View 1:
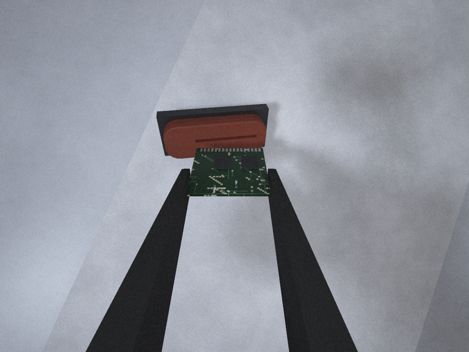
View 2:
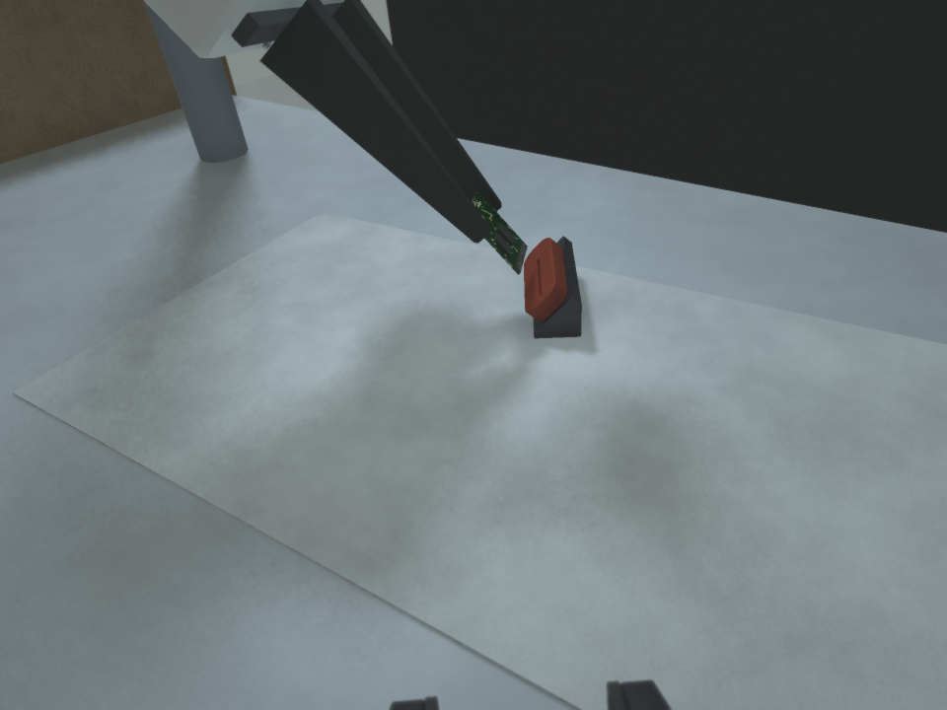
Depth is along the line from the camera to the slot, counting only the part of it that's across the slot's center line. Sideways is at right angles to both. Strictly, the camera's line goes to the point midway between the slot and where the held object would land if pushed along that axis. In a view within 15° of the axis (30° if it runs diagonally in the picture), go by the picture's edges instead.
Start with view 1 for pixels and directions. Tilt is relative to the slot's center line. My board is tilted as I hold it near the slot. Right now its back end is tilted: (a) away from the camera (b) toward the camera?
b
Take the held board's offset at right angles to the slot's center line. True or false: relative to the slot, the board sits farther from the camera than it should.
False
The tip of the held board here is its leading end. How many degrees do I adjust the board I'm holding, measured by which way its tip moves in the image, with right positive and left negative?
-8°
